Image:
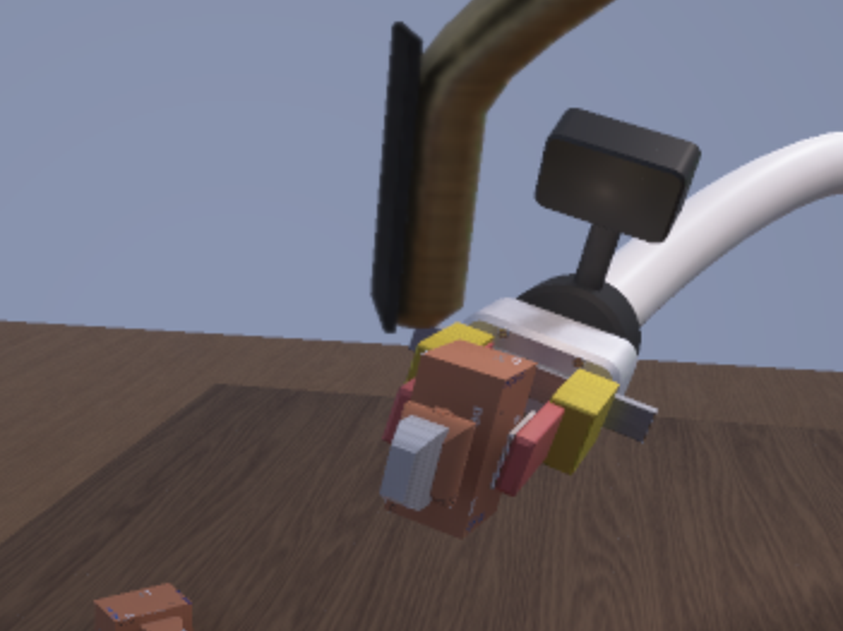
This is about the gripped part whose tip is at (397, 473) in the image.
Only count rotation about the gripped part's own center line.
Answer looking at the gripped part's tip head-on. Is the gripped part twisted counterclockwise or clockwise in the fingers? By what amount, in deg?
counterclockwise, 5 degrees

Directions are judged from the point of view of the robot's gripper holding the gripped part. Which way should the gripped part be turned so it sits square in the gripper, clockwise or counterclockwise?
counterclockwise

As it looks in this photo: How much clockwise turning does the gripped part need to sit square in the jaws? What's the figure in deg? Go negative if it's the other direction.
5
